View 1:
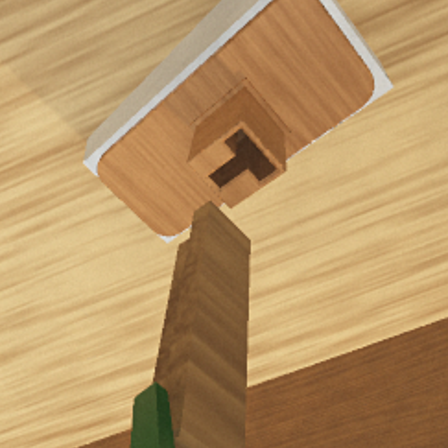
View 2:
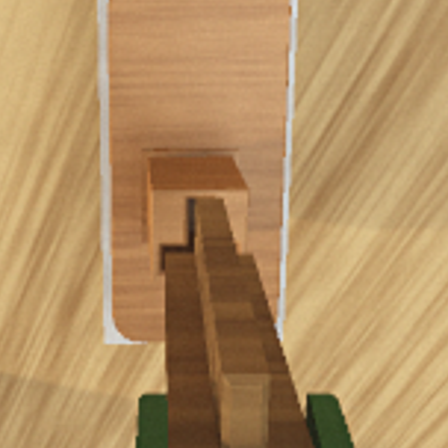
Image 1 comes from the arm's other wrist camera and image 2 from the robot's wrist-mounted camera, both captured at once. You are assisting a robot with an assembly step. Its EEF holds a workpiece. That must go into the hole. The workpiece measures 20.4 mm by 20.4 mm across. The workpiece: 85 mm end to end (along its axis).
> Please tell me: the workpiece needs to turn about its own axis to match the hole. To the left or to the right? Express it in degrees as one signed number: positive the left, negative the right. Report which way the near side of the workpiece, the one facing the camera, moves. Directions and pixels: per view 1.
0
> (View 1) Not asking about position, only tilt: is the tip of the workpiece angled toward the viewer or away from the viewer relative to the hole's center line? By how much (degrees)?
3° toward
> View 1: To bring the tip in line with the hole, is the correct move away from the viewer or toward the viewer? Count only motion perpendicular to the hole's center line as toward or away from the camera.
Toward
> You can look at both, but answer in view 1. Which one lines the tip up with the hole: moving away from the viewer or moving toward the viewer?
Toward
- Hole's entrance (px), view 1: (235, 167)
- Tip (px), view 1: (207, 234)
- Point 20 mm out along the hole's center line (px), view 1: (233, 194)
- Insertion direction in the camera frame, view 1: [0.20, -0.62, 0.76]
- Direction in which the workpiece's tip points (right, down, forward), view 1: [0.18, -0.65, 0.73]
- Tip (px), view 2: (208, 239)
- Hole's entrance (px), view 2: (199, 236)
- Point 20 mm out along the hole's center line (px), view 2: (207, 264)
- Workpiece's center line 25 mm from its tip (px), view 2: (215, 279)
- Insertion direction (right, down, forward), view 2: [-0.03, -0.27, 0.96]
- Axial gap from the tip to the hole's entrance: 32.7 mm
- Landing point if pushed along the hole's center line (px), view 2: (196, 196)
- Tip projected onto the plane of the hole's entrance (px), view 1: (214, 186)
